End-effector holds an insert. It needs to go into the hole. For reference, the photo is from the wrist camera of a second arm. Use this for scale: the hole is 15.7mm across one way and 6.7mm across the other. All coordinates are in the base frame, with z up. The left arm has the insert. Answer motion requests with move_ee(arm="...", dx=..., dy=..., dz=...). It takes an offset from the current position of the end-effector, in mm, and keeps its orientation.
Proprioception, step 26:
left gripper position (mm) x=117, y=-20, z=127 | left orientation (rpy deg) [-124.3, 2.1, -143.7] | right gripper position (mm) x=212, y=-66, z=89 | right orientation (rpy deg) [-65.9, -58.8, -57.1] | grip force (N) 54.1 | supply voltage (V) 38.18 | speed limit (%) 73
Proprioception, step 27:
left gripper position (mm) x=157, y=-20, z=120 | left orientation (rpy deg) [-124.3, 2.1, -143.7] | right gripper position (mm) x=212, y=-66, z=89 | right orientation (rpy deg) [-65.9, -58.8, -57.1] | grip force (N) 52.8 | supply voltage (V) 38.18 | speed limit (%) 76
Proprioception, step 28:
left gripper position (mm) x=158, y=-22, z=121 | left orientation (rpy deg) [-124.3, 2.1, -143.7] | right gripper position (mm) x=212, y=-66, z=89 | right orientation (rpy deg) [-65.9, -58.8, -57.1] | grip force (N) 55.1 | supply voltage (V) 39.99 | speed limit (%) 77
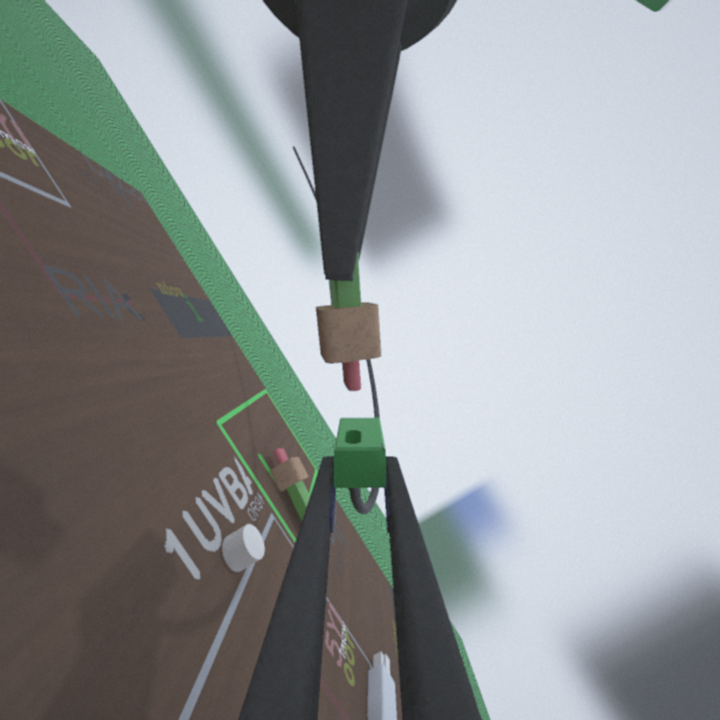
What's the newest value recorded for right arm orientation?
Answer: [-65.9, -58.8, -57.1]
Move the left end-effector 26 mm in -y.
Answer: move_ee(arm="left", dx=0, dy=-26, dz=0)
